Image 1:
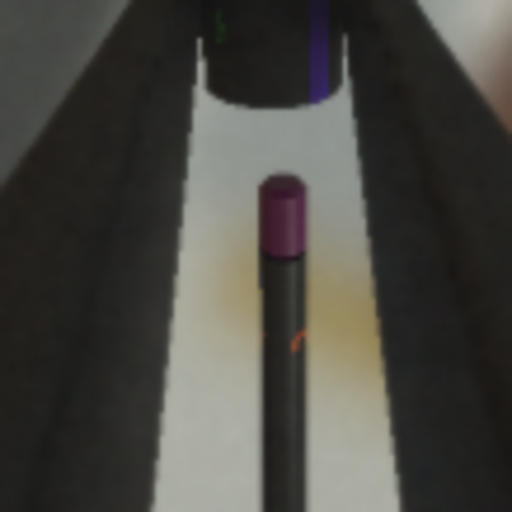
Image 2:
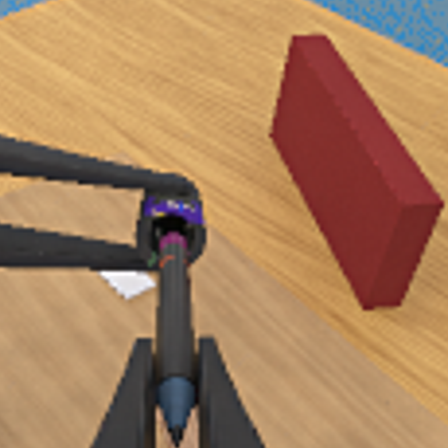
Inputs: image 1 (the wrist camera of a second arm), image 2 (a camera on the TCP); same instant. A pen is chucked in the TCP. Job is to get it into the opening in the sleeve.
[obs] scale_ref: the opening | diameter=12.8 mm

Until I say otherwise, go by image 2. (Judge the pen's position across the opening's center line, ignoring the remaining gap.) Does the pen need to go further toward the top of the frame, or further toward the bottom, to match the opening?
Further toward the bottom
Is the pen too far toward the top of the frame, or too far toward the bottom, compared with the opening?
Too far toward the top
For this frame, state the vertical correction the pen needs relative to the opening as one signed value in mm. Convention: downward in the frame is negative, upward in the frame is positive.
-1.3 mm
